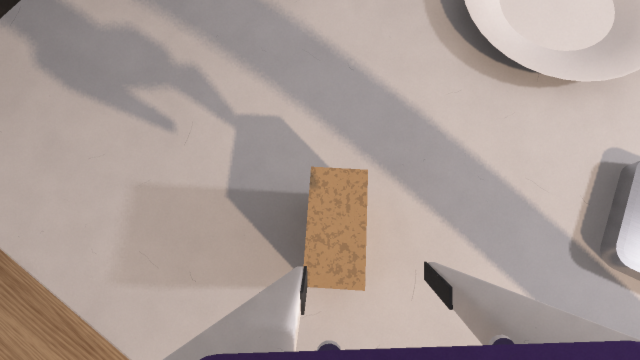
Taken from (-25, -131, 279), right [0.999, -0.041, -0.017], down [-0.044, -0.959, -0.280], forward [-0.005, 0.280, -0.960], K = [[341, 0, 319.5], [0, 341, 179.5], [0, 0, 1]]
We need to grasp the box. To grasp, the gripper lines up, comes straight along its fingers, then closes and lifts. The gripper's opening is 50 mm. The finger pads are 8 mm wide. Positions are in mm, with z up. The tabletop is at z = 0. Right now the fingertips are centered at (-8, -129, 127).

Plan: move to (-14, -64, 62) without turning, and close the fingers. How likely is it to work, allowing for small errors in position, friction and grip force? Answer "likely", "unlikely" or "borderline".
likely

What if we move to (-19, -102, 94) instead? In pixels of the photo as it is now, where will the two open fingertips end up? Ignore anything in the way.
(289, 224) and (380, 221)

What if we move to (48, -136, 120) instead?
(434, 285) and (547, 281)
